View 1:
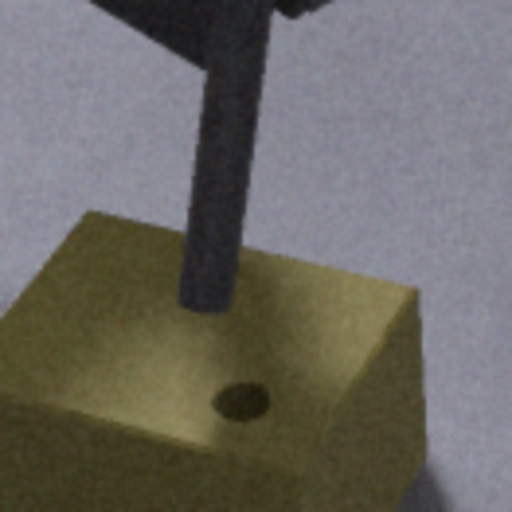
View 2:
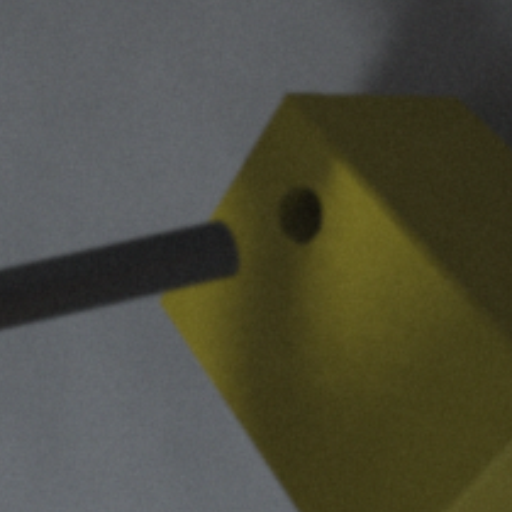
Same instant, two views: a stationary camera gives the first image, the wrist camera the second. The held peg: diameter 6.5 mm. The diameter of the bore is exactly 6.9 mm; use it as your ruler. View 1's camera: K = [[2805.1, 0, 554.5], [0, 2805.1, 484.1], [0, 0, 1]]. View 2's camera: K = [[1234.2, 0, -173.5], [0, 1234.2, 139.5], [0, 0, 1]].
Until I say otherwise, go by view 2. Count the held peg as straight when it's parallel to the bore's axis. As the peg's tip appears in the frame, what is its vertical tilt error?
Tip tilted up
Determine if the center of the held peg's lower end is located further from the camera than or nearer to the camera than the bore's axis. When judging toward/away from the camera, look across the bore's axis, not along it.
Nearer
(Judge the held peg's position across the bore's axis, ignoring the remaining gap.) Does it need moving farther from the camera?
Yes.
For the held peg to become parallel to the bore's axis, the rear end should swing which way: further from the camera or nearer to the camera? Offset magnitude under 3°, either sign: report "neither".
Nearer
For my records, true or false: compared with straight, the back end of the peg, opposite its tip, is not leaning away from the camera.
False
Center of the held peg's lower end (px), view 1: [205, 302]
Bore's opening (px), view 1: [242, 400]
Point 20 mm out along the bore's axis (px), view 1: [228, 270]
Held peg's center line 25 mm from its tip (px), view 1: [231, 101]
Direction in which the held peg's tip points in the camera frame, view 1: [-0.17, 0.88, 0.45]
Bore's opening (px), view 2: [299, 214]
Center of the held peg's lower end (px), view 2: [224, 248]
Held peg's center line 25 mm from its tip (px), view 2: [11, 297]
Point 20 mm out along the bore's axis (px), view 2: [160, 217]
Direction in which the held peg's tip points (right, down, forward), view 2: [0.97, -0.20, 0.13]
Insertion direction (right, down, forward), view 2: [0.92, 0.00, 0.40]
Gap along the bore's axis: 13 mm
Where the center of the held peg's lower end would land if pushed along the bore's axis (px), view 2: [315, 244]
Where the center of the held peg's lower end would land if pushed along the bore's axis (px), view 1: [215, 387]
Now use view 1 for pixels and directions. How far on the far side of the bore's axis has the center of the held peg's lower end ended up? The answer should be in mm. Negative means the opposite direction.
3
